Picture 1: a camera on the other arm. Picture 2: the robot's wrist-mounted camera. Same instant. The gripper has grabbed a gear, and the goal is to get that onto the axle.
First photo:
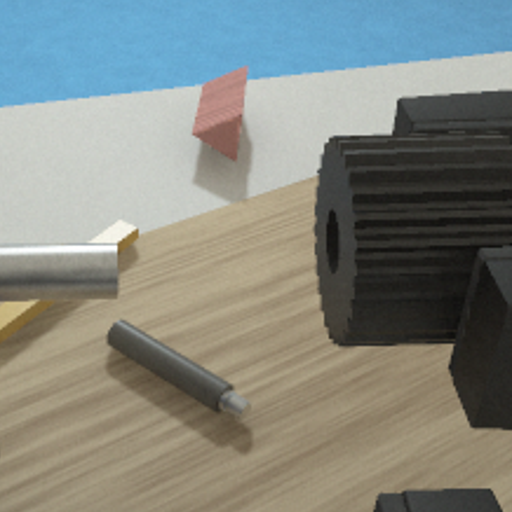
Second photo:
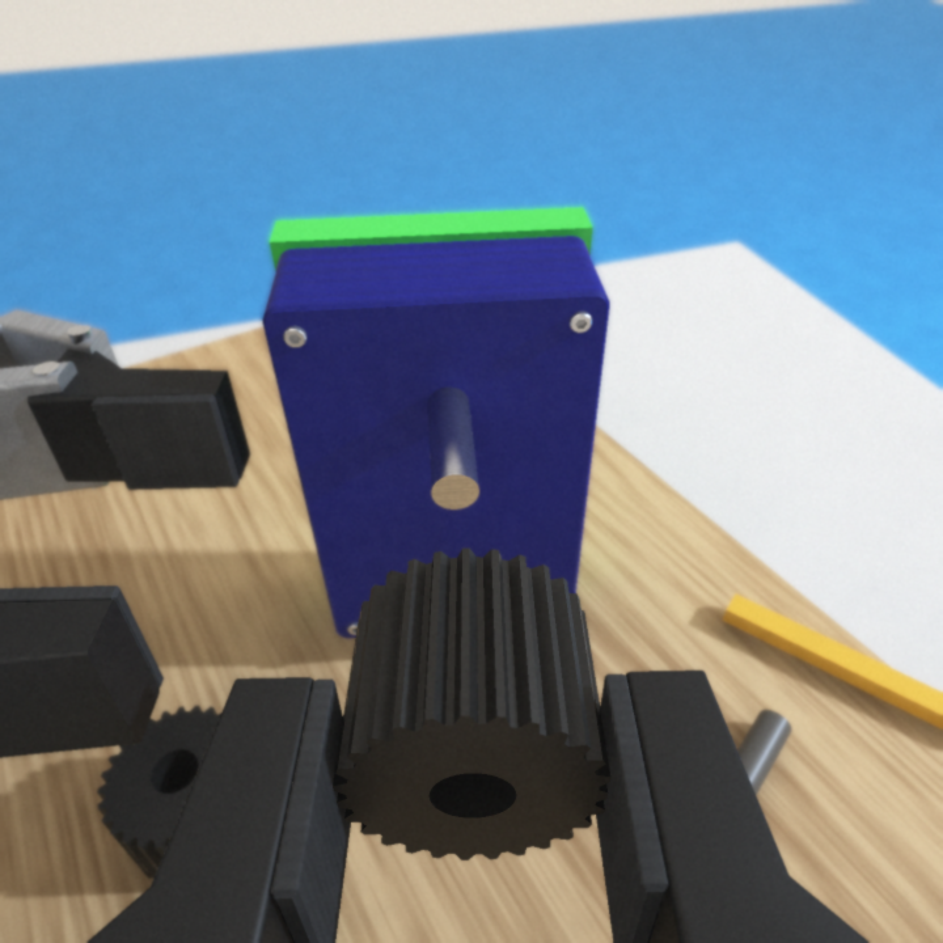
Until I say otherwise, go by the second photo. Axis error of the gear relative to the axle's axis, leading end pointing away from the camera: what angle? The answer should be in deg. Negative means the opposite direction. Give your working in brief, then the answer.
Leading end at (472, 629)
20 mm back along its center line: (472, 770)
If it were straight, that would be at (485, 775)
The difference has a component of 5.6 px toward the camera
At about 4.14 px/mm, that's 5.6 / 4.14 = 1.4 mm
Its back end leans asin(1.4 / 20) = 4° that way, so its leading end points away from the camera
=> 4

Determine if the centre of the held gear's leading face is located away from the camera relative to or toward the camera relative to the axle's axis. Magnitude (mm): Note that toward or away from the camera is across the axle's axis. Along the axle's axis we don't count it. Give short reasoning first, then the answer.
The second photo: leading end at (472, 629), axle at (455, 492)
The first photo: leading end at (332, 241), axle at (117, 270)
Let g be the gap along the axis, d the offset away from the second photo's camera, and s the offset to the right in the second photo
s ≈ 0.8 mm
In the second photo it looks 18.6 mm out along the axis: 0.69 g + 0.73 d = 18.6
In the first photo it looks 31.3 mm out along the axis: 1.0 g - 0.02 d - 0.03 s = 31.3
Solving: g = 31.2 mm, d = -4.1 mm
=> Toward, 4.1 mm

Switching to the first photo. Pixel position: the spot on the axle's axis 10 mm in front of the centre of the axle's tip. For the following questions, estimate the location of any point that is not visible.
(185, 269)

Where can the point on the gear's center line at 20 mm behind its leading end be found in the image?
(471, 237)

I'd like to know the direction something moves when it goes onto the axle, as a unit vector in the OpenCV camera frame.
[-1.00, 0.02, -0.08]

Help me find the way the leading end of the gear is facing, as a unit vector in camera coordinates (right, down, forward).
[-1.00, 0.03, 0.01]

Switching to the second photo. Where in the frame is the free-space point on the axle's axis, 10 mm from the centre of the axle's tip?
(458, 535)

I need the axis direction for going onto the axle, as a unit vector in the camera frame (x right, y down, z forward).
[-0.08, -0.66, 0.75]

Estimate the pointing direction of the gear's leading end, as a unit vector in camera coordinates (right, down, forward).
[-0.01, -0.61, 0.79]

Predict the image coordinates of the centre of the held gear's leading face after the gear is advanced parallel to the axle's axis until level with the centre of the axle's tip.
(458, 474)

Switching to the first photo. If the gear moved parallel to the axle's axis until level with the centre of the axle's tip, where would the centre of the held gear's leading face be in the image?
(117, 245)

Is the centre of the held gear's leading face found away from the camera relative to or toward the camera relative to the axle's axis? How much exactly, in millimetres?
Toward, 1.9 mm
